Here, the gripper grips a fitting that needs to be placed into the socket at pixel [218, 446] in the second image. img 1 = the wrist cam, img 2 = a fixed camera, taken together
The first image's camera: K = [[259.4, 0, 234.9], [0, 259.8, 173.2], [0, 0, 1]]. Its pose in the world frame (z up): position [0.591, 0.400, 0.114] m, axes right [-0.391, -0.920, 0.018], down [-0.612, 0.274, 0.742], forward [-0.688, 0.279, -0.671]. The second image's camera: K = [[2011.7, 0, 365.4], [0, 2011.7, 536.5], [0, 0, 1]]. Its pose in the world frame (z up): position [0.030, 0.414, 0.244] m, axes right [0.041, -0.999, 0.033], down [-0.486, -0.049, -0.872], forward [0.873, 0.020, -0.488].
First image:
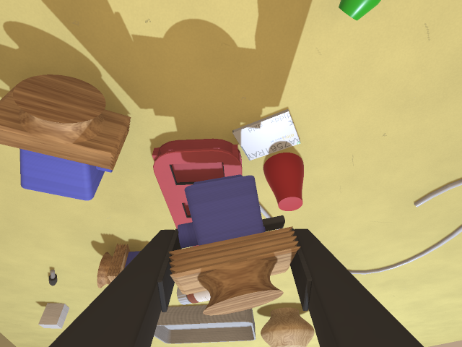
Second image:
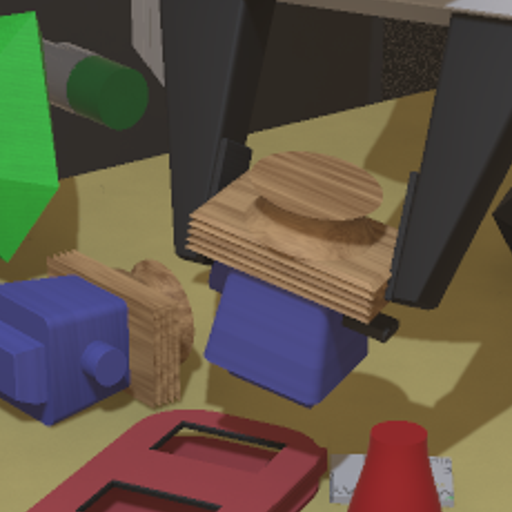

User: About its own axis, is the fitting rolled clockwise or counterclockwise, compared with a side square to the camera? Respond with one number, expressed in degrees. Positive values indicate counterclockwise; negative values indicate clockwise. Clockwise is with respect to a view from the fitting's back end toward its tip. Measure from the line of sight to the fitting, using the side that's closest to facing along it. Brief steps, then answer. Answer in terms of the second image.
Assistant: Across its tip, its midline runs from [242, 363] to [322, 397]
Square to the camera, that would run from [237, 372] to [326, 388]
So it's rolled about 22° clockwise
Answer: -22
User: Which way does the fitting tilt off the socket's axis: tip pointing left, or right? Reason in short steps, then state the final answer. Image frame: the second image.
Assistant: Tip at [282, 380]
50 mm back along its center line: [312, 210]
If it were straight, that would be at [284, 193]
The difference has a component of 27.1 px right
At about 4.14 px/mm, that's 27.1 / 4.14 = 6.5 mm
Its back end leans asin(6.5 / 50) = 7° that way, so its tip points left
Answer: left
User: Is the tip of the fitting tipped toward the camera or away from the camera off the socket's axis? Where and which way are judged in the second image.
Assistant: away
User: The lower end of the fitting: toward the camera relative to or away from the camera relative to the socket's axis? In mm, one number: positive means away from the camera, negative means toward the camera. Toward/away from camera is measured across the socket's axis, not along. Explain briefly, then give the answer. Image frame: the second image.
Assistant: The second image: tip at [282, 380], socket at [218, 446]
The first image: tip at [218, 185], socket at [198, 174]
Let g be the gap along the axis, d the offset away from the second image's camera, and s the offset to the right in the second image
s ≈ 16.2 mm
In the second image it looks 17.0 mm out along the axis: 0.89 g + 0.45 d - 0.01 s = 17.0
In the first image it looks 4.9 mm out along the axis: 0.75 g - 0.52 d - 0.41 s = 4.9
Solving: g = 17.6 mm, d = 3.2 mm
Answer: 3.2
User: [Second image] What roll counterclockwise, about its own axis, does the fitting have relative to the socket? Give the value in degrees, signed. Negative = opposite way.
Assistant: -2
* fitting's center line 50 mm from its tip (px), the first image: [239, 284]
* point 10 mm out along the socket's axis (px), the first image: [197, 187]
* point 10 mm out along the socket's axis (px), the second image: [218, 411]
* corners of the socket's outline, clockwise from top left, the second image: [151, 448], [183, 421], [285, 444], [255, 472]
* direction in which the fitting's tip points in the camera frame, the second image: [-0.17, 0.77, 0.62]
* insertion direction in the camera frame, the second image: [-0.03, 0.87, 0.49]
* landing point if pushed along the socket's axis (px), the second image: [281, 441]
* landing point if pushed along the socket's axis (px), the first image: [219, 161]
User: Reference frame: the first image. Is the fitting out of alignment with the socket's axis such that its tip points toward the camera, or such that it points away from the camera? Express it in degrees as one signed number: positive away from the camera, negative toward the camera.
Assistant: -4
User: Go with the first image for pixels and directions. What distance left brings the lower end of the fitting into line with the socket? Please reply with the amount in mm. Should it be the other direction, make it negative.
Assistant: 11.4
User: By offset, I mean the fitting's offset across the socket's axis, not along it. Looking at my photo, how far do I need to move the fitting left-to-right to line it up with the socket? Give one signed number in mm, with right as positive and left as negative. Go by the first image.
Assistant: -11.4 mm
